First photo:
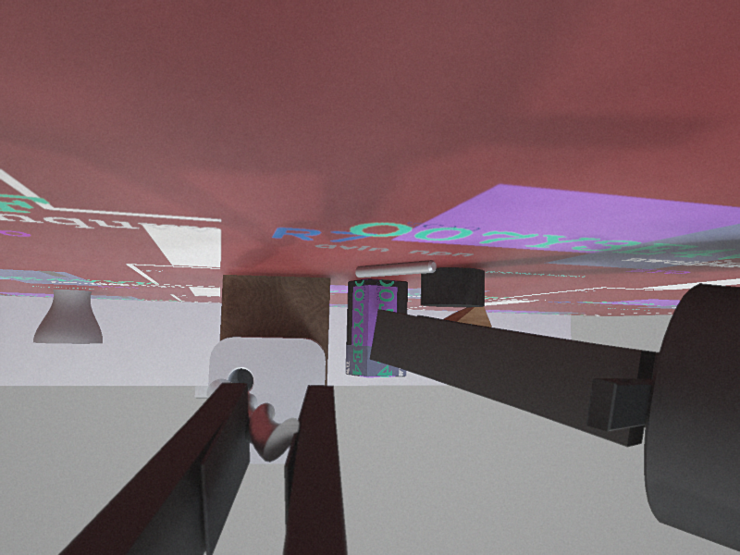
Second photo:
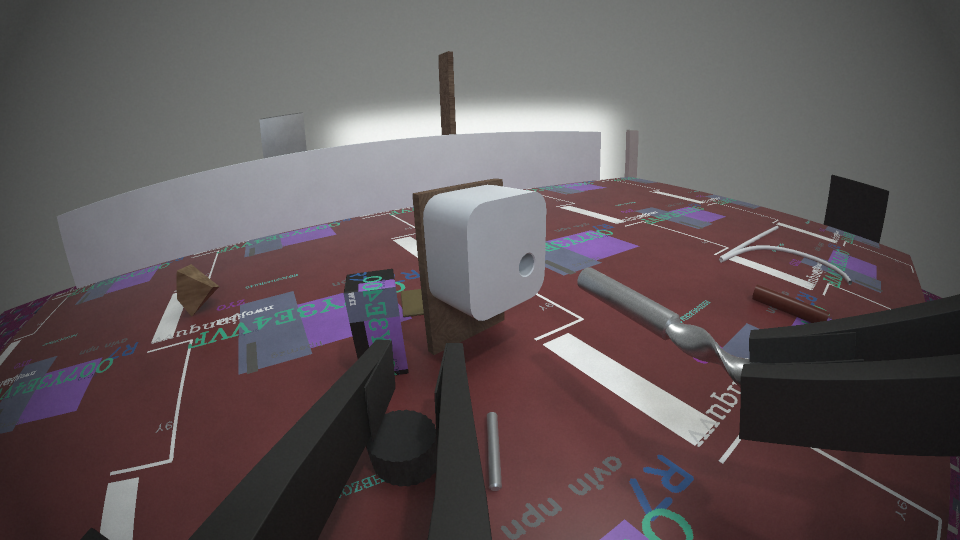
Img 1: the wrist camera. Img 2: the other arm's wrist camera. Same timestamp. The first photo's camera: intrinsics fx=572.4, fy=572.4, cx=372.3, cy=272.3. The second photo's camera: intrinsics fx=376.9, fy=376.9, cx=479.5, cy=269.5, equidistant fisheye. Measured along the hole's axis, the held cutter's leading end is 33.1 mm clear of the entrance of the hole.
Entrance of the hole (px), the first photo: (240, 381)
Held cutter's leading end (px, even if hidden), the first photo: (220, 392)
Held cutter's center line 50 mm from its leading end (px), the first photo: (237, 405)
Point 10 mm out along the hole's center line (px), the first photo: (237, 383)
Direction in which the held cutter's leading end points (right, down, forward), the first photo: [-0.36, 0.11, 0.93]
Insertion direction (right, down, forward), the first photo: [-0.09, 0.10, 0.99]
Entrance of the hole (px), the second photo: (527, 264)
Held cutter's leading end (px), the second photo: (584, 277)
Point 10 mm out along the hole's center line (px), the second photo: (542, 270)
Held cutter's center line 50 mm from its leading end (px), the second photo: (666, 324)
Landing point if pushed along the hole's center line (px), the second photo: (531, 260)
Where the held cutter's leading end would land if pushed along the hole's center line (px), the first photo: (232, 384)
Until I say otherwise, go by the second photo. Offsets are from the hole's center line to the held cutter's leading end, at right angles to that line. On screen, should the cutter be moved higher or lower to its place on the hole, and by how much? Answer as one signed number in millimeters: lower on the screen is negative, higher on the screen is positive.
-3.1 mm
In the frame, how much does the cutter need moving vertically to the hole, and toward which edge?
3.1 mm, toward the bottom edge
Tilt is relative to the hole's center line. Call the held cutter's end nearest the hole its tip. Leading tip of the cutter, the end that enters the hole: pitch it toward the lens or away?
Toward the lens
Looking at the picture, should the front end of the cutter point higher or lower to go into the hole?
lower
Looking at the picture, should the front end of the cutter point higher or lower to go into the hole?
lower
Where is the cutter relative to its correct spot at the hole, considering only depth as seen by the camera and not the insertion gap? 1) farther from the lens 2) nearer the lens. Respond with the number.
1
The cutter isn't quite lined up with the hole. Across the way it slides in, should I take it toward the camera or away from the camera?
toward
